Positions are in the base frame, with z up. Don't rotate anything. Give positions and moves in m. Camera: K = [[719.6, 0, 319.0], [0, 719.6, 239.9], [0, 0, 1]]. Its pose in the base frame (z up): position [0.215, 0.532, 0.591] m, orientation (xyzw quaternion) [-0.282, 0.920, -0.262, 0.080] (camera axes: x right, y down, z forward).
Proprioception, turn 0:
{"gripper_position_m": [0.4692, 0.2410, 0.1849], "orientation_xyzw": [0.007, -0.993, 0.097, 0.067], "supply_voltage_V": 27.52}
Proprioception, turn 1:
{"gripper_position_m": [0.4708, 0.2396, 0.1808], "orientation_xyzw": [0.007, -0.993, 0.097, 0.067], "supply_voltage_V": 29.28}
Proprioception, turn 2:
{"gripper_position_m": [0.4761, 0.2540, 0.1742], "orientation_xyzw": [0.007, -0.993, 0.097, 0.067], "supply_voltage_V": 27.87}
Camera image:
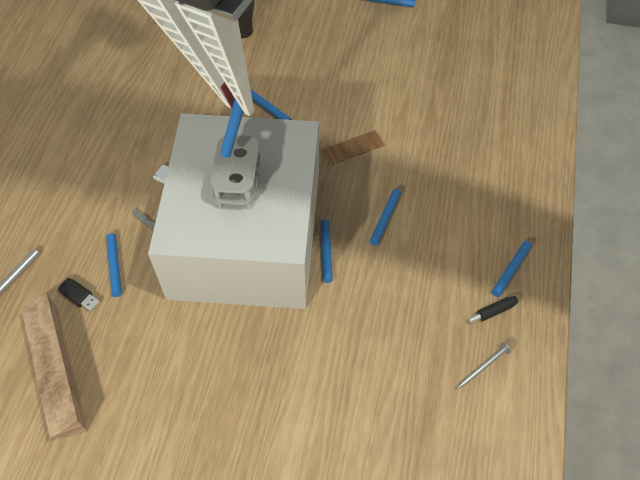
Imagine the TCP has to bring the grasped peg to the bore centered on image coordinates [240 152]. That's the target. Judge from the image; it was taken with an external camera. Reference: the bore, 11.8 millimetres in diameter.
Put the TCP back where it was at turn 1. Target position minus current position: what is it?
[-0.0053, -0.0144, 0.0066]
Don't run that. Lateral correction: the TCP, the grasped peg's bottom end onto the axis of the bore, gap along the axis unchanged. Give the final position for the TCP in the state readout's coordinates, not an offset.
[0.4751, 0.2379, 0.1742]
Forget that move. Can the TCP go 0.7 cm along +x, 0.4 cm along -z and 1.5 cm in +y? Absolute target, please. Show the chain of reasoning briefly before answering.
Now at [0.4761, 0.2540, 0.1742]
Move by [0.0070, 0.0150, -0.0040]
x: 0.4761 + 0.0070 = 0.4831
y: 0.2540 + 0.0150 = 0.2690
z: 0.1742 - 0.0040 = 0.1702
Answer: [0.4831, 0.2690, 0.1702]
